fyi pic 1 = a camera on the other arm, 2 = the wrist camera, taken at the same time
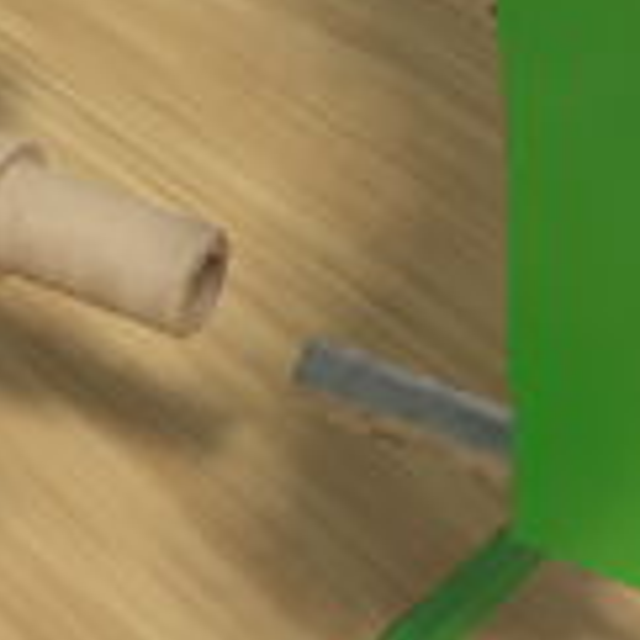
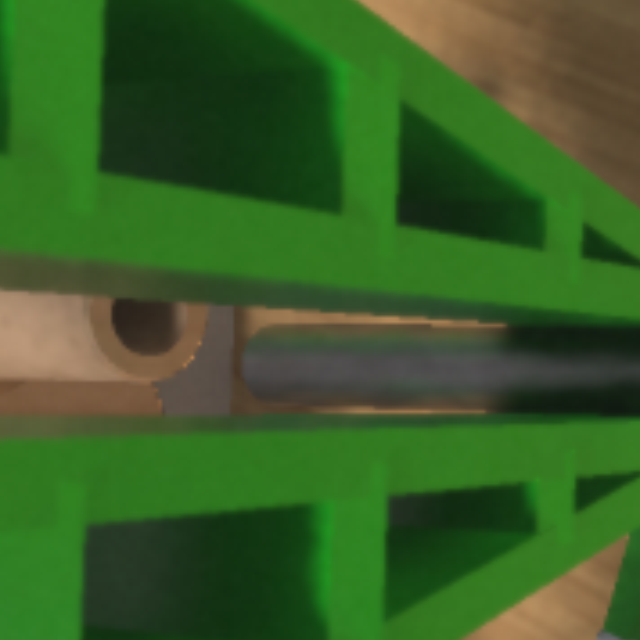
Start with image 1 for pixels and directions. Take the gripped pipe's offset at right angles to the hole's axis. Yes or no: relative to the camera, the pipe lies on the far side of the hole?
No
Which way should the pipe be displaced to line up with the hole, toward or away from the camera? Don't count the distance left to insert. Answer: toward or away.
away
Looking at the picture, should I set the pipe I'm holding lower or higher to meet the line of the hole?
higher
